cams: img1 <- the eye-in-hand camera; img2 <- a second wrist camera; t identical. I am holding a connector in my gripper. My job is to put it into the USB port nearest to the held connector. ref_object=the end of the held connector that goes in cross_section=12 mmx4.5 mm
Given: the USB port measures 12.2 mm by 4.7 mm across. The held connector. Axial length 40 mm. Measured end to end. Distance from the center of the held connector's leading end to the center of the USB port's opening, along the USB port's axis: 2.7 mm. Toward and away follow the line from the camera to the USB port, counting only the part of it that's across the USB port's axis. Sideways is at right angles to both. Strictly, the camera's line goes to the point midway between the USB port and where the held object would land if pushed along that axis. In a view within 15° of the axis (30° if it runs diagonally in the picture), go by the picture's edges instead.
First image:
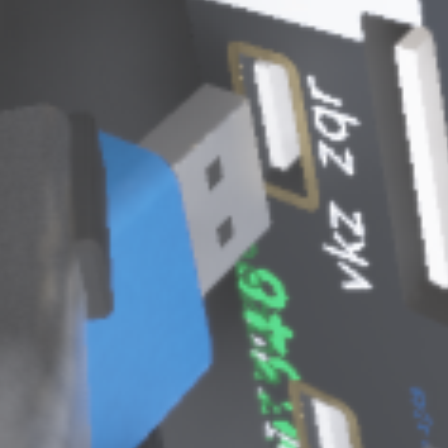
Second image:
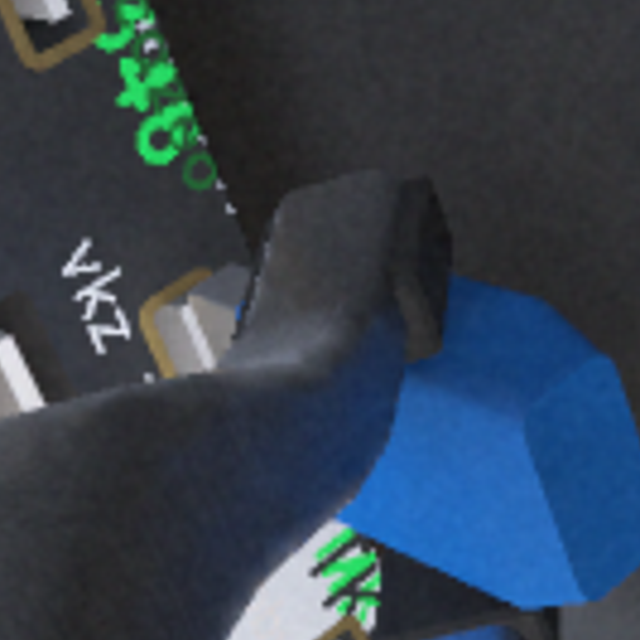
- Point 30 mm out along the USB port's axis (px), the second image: [447, 462]
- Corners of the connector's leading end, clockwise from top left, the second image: [183, 291], [231, 260], [286, 393], [241, 425]
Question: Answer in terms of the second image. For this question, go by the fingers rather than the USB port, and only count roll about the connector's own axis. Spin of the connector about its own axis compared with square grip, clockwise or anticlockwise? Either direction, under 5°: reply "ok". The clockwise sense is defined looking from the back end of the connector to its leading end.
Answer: ok
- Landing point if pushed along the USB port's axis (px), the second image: [217, 337]
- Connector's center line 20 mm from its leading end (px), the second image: [394, 403]
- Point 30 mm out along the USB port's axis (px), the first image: [20, 371]
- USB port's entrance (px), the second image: [205, 365]
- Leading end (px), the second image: [236, 344]
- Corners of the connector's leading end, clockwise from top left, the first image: [205, 81], [250, 96], [273, 224], [228, 206]
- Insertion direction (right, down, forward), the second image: [-0.64, -0.15, 0.75]
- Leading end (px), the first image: [239, 152]
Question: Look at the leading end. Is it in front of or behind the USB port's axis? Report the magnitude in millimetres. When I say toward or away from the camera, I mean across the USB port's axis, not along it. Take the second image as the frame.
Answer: 0 mm
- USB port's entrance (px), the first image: [273, 125]
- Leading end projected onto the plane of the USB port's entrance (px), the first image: [257, 134]
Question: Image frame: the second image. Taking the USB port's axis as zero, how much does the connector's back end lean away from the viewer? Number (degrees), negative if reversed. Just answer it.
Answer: 0
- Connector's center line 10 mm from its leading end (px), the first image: [163, 226]
